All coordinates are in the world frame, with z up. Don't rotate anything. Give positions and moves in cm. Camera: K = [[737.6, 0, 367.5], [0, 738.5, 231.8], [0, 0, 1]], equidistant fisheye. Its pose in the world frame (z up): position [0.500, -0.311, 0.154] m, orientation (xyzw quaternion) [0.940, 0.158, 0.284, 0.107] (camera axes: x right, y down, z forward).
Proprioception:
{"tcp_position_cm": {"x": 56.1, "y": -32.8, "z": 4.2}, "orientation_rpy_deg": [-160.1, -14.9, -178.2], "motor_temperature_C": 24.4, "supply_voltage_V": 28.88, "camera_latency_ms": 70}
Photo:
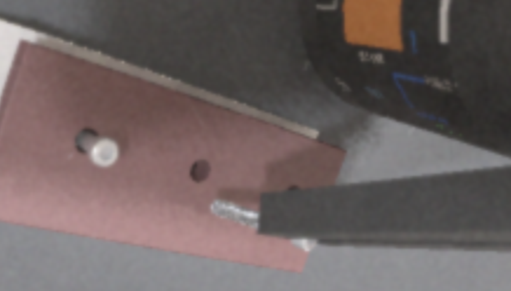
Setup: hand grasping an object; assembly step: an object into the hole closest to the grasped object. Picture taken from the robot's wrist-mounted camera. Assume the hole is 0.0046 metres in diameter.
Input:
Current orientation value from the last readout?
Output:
[-160.1, -14.9, -178.2]

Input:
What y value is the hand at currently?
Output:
-32.8 cm
